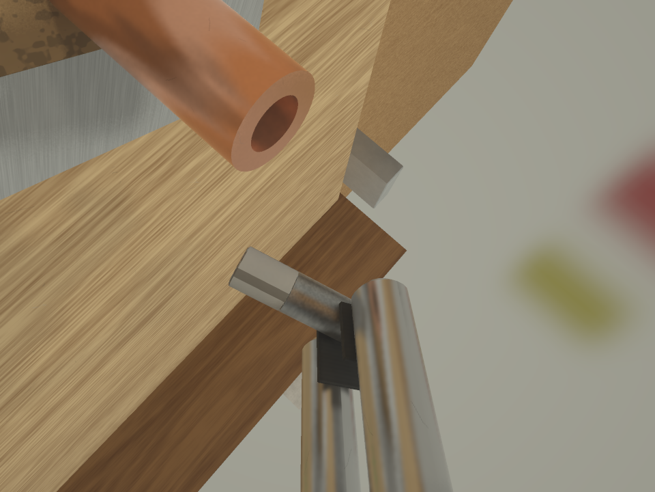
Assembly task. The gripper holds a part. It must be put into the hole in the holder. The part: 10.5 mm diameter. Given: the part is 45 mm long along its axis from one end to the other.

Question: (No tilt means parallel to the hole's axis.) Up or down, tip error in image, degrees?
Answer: Down 14°
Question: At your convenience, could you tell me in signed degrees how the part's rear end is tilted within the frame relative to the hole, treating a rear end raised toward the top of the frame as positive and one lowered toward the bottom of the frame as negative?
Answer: +14°
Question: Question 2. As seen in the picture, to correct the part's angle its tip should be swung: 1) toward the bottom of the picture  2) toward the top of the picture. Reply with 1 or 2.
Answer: 2
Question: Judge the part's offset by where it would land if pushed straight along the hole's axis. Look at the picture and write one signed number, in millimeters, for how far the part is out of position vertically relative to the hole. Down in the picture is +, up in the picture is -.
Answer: +27.1 mm
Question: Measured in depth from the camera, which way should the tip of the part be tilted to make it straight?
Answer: Away from the camera
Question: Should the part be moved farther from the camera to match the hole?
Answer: No
